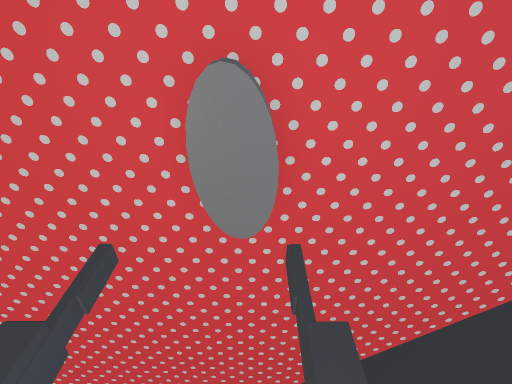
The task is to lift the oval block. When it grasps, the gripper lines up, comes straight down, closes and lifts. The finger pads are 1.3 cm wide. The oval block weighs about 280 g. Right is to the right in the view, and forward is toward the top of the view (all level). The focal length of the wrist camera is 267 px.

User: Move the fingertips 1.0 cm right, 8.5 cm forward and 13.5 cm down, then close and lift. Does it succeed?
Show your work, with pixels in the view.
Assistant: Open fingertips: (170, 55) and (288, 55)
Their height above the table: 1.0 cm
Way in: clear.
The fingers overlap it by 1.5 cm from their tips.
They meet a corner or a slope.
That's too steep for friction to hold.
Answer: No.

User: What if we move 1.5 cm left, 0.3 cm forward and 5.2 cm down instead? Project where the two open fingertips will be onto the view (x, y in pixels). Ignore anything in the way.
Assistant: (125, 196) and (259, 196)

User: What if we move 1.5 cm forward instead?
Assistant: (108, 232) and (287, 233)

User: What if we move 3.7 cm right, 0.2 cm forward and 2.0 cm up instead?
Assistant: (171, 279) and (363, 279)

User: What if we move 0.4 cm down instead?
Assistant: (119, 247) and (285, 247)

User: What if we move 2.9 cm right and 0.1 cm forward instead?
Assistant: (166, 250) and (337, 250)

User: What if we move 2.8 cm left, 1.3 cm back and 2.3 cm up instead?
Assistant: (49, 303) and (235, 303)

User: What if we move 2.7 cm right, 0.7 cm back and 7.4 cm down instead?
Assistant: (191, 190) and (310, 191)

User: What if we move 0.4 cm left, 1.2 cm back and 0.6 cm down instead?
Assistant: (120, 258) and (278, 258)
